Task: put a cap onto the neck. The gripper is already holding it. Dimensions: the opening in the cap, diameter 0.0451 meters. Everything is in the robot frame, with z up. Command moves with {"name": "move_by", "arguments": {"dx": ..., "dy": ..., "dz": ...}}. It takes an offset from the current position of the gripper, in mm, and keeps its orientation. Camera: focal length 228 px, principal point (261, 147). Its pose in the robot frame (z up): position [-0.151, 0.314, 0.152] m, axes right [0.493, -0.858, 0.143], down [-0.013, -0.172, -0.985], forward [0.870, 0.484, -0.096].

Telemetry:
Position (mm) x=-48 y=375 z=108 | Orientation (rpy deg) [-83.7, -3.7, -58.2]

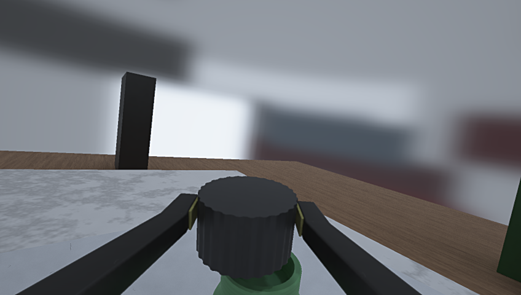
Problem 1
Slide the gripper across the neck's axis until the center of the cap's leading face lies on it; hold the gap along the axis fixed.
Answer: {"name": "move_by", "arguments": {"dx": 5, "dy": -9, "dz": 0}}
